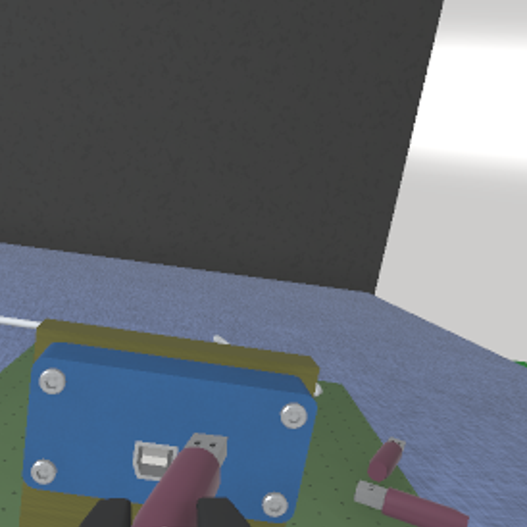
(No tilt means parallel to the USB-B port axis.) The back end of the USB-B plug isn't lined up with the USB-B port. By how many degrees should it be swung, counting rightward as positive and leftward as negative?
+16°

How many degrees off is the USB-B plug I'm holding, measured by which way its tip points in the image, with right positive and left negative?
16°

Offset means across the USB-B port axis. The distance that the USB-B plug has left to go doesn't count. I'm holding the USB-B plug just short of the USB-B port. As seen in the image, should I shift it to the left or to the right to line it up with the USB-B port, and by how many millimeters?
To the left, 13.7 mm

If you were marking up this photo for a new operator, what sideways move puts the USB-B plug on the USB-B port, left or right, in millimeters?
Left, 13.7 mm

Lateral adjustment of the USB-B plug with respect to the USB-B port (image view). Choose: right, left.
Left

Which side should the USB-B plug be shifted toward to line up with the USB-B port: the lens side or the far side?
the far side

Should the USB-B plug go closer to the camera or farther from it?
Farther

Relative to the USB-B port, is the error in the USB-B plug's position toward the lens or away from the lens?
Toward the lens

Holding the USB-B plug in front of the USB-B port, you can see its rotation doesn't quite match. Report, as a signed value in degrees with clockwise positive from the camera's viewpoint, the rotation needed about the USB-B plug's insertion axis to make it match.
+8 degrees
